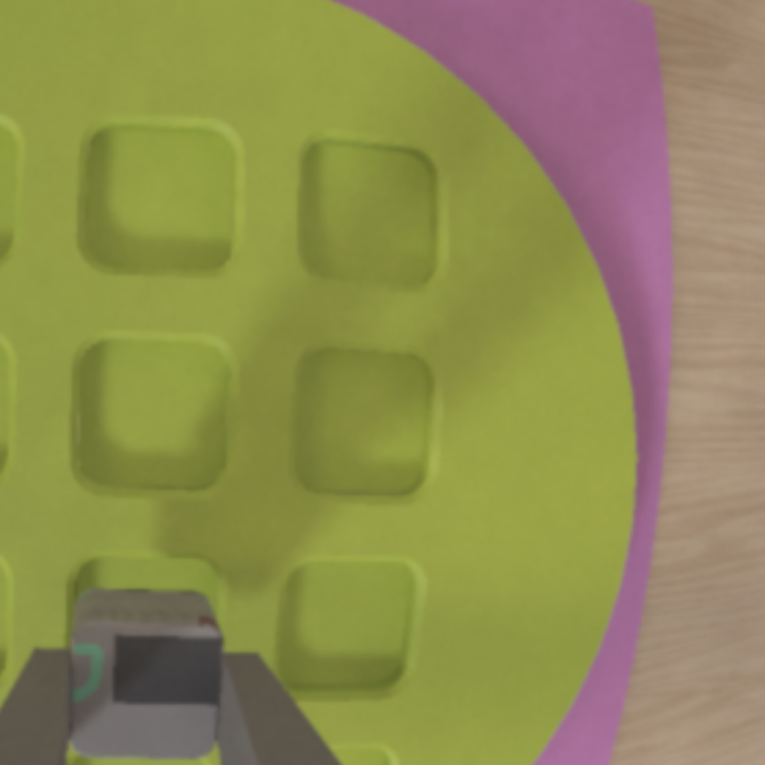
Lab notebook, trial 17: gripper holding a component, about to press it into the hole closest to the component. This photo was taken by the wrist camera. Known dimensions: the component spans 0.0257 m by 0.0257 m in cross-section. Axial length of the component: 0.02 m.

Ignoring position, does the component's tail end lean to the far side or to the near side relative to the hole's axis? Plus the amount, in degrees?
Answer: 0°
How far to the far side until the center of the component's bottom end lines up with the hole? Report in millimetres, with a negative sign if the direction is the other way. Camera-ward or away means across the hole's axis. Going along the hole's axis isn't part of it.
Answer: 0.8
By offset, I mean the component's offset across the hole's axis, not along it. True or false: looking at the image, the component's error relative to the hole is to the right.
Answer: False
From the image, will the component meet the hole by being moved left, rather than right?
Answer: No
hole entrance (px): [145, 629]
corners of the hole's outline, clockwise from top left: [74, 556], [222, 561], [212, 695], [71, 692]
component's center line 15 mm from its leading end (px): [144, 681]
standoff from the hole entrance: 15.4 mm
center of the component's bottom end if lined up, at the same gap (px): [148, 655]
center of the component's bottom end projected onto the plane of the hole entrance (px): [138, 626]
